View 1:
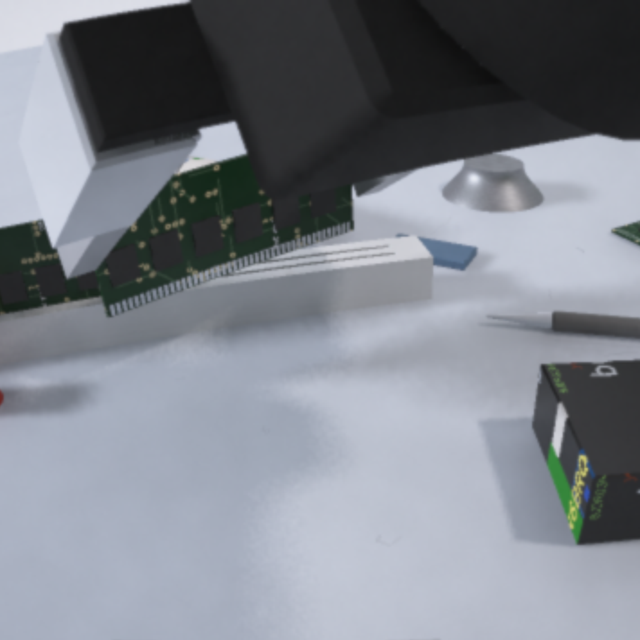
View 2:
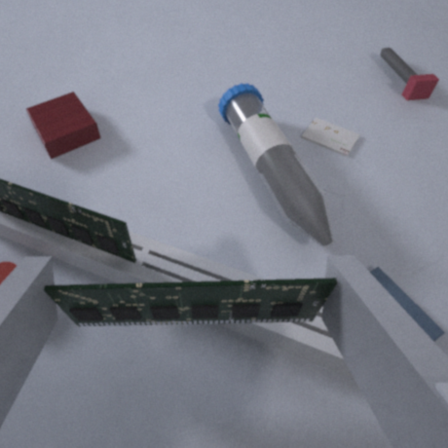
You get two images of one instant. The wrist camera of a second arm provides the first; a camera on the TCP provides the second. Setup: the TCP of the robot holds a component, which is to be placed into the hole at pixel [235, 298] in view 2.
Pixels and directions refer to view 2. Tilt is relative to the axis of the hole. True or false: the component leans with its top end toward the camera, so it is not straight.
True

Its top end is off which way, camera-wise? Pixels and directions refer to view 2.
Toward the camera.

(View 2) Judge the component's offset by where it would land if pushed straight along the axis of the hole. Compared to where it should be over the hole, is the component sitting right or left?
left

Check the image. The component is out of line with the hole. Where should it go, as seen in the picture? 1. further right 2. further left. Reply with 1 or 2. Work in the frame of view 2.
1

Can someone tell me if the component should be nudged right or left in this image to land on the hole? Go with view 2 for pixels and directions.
It should be nudged right.

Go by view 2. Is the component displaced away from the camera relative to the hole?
No

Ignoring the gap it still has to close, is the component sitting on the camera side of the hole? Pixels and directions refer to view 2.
Yes

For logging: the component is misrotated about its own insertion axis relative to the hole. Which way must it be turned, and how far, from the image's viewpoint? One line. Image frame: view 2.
clockwise 22 degrees

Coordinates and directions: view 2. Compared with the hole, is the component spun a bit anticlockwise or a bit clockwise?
anticlockwise

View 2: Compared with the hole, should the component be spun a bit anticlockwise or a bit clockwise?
clockwise
